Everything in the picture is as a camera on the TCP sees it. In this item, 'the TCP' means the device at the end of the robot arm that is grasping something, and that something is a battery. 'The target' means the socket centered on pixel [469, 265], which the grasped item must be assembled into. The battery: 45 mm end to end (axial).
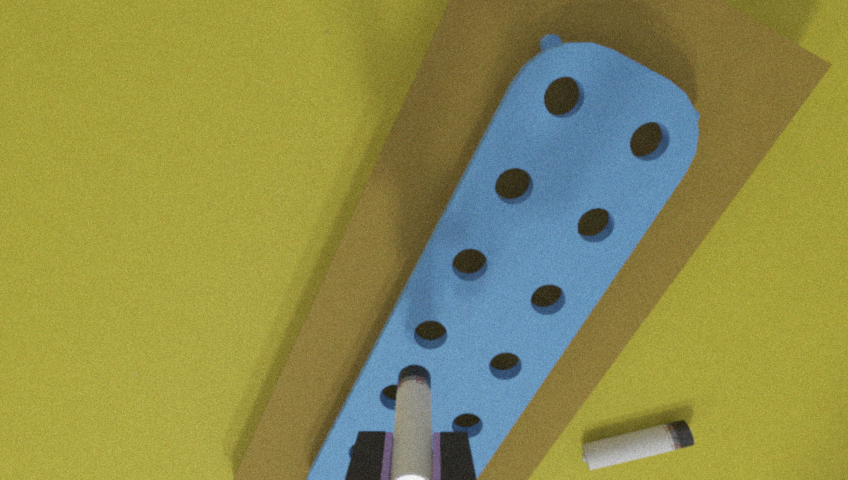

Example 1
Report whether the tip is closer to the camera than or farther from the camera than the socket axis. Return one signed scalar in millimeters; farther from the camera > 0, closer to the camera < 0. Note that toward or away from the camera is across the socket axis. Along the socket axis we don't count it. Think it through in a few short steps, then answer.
Tip at (414, 377), socket at (469, 265)
Gap along the axis ≈ 11.6 mm
Pushed straight in, it lands at (415, 356)
Its miss has a component of 88.9 px farther from the camera
Scale that way ≈ 2.68 px/mm
Offset = 88.9 / 2.68 = 33.2 mm
Final answer: 33.2
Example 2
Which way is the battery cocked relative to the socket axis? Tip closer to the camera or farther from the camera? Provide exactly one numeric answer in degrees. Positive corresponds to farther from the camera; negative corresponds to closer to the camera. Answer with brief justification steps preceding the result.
If it were straight, the battery would be seen about 37° from end-on
It's seen about 37° from end-on
Its back end leans 37 - 37 = 0°
Final answer: 0
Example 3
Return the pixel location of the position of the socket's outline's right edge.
(487, 264)
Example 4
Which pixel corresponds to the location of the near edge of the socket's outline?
(469, 248)
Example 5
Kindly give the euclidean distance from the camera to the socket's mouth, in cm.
16.6 cm
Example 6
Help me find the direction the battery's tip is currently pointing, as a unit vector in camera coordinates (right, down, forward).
[0.00, -0.37, 0.93]
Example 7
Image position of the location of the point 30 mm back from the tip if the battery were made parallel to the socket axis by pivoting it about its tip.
(411, 447)
